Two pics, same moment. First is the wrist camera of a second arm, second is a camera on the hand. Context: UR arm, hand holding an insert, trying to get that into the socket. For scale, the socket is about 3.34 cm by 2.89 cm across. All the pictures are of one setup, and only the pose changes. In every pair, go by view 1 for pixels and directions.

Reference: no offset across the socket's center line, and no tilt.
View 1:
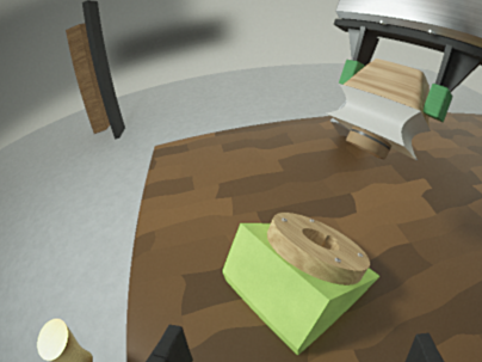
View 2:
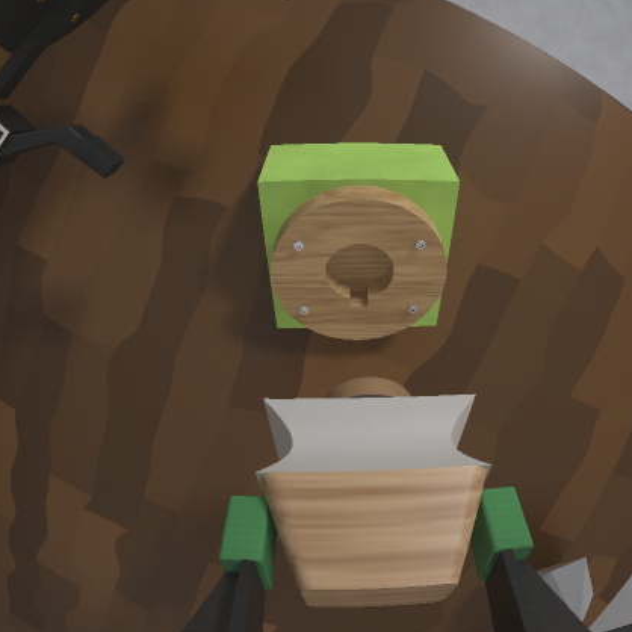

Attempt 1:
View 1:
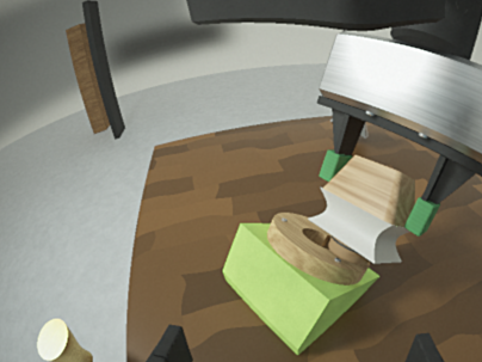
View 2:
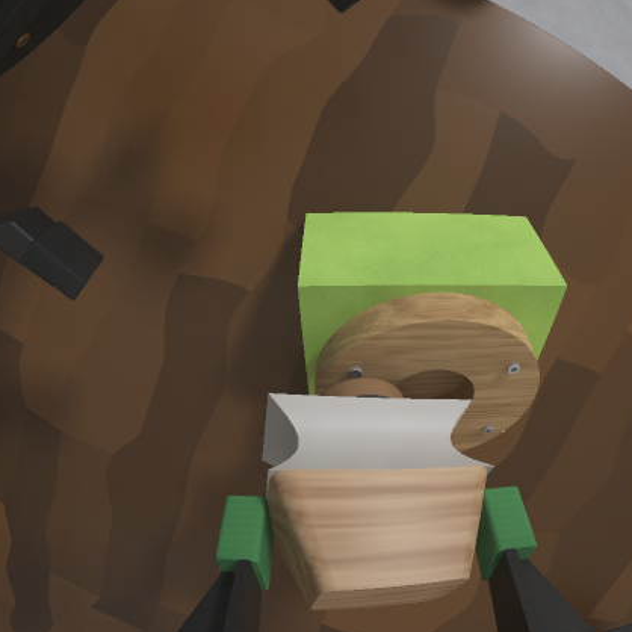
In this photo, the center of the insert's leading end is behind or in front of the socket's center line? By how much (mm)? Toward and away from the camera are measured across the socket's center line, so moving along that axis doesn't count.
In front, 11 mm
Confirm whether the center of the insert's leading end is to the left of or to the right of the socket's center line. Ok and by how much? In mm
Right, 21 mm
